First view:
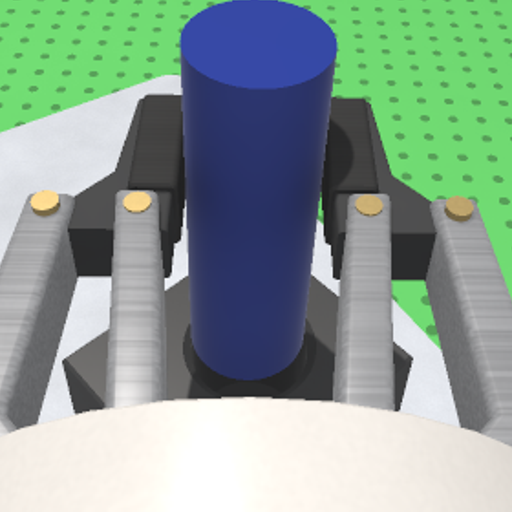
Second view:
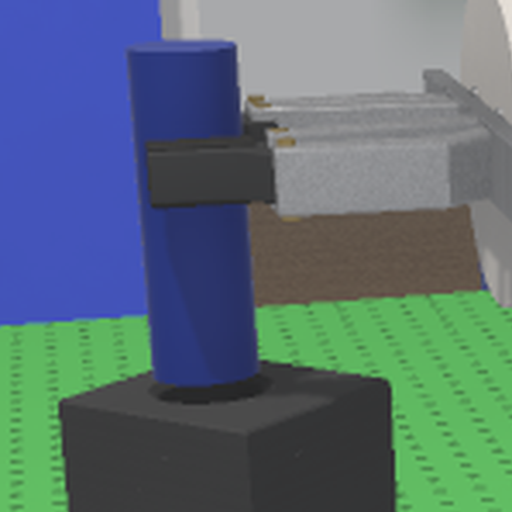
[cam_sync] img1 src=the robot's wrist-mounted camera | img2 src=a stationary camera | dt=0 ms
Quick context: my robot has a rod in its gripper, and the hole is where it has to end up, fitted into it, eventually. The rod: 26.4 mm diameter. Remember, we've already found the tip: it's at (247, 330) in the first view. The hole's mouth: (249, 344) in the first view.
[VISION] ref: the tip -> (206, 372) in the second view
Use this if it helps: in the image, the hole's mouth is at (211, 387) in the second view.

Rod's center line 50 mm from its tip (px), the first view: (253, 177)
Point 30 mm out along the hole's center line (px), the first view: (251, 262)
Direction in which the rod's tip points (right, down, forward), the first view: [-0.04, 0.74, 0.67]
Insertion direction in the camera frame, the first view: [-0.04, 0.74, 0.67]
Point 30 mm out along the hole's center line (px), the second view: (202, 271)
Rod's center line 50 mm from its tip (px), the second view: (191, 175)
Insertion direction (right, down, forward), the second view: [0.00, 0.96, 0.28]
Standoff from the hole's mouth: 4.2 mm
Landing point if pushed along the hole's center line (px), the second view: (207, 388)
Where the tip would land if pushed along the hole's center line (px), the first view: (247, 341)

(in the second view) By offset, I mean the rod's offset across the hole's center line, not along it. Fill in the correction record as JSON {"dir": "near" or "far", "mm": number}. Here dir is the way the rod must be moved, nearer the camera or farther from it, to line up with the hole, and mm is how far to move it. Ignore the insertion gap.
{"dir": "far", "mm": 0.7}

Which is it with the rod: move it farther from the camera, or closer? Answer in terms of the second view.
Move it farther from the camera, 0.7 mm.

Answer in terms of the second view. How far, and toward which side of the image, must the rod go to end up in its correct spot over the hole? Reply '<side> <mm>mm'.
right 1.0mm

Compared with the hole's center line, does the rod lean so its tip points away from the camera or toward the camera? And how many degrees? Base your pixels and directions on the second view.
Toward, 1°
